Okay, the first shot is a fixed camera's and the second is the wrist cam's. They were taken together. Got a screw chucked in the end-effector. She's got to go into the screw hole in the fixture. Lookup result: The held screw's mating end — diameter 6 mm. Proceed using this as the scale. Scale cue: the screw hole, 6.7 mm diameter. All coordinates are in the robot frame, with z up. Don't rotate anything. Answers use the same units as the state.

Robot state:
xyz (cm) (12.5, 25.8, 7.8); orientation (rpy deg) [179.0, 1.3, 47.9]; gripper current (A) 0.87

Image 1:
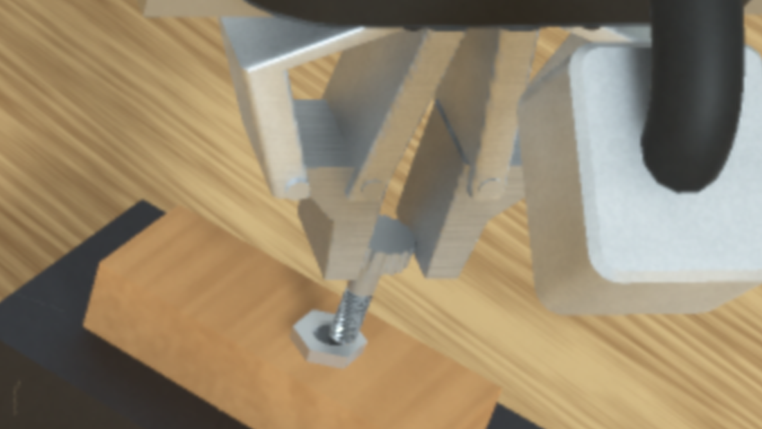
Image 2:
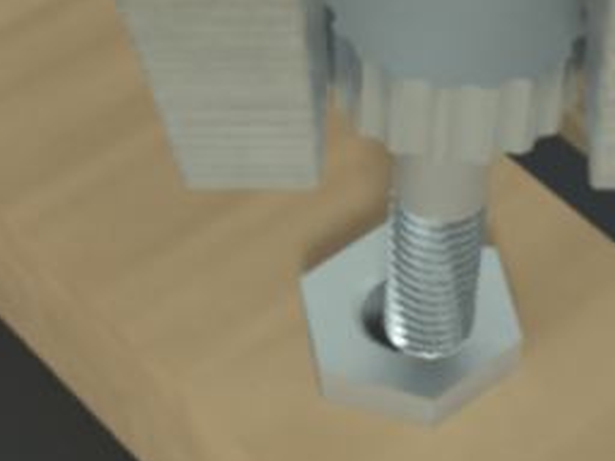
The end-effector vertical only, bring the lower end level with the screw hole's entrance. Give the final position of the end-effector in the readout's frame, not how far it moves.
(12.5, 25.8, 7.6)

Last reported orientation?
[179.0, 1.3, 47.9]
